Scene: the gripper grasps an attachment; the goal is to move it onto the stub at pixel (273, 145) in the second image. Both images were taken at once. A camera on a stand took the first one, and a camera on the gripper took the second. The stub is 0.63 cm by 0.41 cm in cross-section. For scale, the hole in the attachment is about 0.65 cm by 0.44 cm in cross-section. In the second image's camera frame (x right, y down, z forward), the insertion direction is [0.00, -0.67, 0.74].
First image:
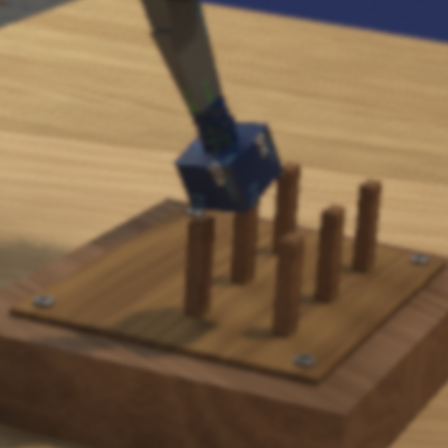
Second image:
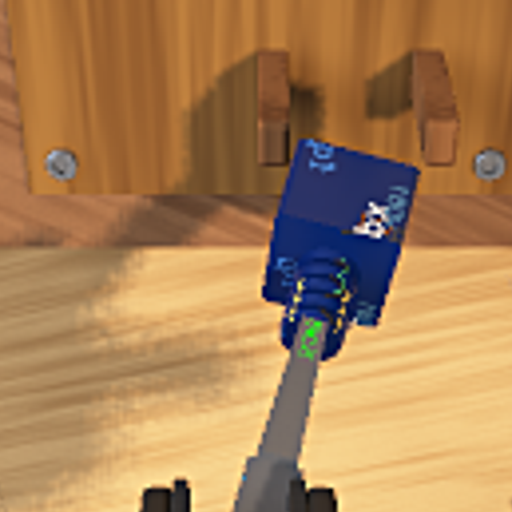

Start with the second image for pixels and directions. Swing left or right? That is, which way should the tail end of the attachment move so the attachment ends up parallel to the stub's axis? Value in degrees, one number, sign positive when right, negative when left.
15

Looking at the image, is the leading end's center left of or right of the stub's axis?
Right

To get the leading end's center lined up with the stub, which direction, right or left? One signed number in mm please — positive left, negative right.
9.1

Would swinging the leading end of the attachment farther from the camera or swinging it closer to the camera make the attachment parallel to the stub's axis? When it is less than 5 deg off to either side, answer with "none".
Farther

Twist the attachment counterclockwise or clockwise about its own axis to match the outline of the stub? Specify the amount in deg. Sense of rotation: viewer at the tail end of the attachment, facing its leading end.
Counterclockwise, 8 deg

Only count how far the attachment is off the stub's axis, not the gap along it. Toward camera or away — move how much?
3.3 mm toward the camera.

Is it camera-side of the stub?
No.
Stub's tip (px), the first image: (201, 217)
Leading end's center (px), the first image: (238, 190)
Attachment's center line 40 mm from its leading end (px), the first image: (178, 26)
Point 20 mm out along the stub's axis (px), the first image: (206, 130)
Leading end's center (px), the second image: (349, 197)
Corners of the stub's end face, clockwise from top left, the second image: (260, 125), (287, 125), (286, 165), (260, 165)
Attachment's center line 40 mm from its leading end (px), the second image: (275, 468)
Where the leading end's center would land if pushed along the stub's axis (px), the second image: (345, 164)
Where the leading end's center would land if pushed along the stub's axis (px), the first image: (235, 228)
